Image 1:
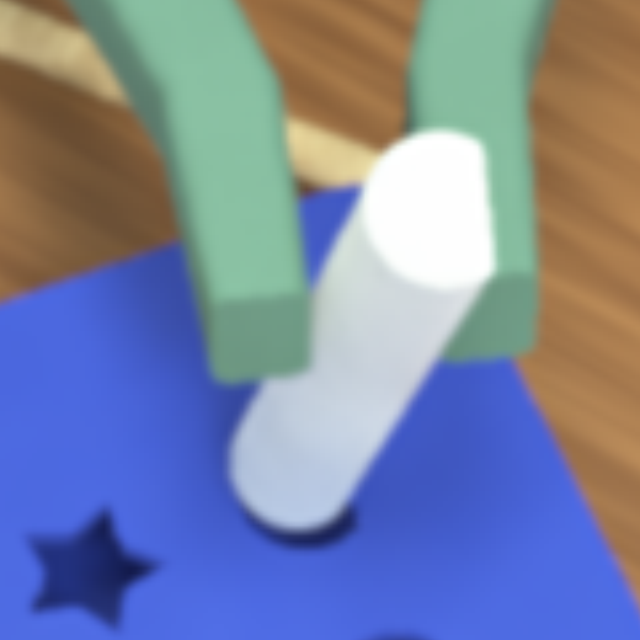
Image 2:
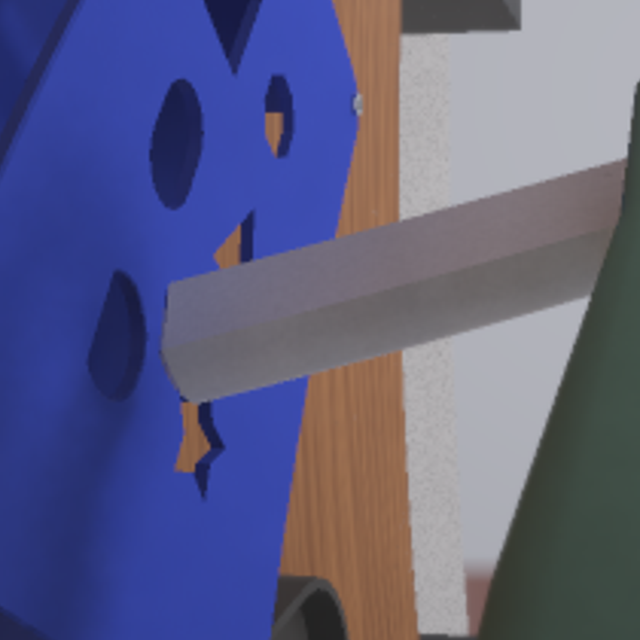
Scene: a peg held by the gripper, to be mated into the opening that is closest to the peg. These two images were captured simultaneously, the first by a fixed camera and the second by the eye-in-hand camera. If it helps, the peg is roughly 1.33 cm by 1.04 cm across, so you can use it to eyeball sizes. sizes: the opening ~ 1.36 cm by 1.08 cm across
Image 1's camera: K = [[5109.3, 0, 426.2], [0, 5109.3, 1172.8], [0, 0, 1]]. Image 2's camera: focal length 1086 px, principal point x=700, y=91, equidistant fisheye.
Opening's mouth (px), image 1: x=305, y=491
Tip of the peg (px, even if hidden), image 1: x=294, y=466
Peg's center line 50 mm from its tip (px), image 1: x=372, y=331
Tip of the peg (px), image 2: x=173, y=343
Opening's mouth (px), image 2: x=117, y=335
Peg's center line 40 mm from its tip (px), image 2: x=535, y=245
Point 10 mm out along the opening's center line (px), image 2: x=200, y=338
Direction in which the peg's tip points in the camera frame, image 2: [-0.94, 0.26, -0.23]
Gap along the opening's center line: 6.2 mm
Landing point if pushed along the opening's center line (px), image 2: x=122, y=341
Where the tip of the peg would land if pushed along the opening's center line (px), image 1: x=293, y=496

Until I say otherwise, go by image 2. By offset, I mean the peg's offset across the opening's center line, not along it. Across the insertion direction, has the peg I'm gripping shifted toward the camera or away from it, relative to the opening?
It has shifted away from the camera.

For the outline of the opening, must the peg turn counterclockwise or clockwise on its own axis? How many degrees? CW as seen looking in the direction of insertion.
Counterclockwise, 17°

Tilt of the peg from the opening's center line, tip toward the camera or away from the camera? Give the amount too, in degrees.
Toward, 8°

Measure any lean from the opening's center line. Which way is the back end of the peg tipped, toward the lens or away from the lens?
Away from the lens

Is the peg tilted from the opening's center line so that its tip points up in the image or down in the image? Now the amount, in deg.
Down, 15°

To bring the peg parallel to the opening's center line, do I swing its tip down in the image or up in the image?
Up

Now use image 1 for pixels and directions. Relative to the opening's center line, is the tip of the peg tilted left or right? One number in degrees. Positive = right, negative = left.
-8

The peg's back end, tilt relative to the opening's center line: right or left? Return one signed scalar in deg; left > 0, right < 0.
-8
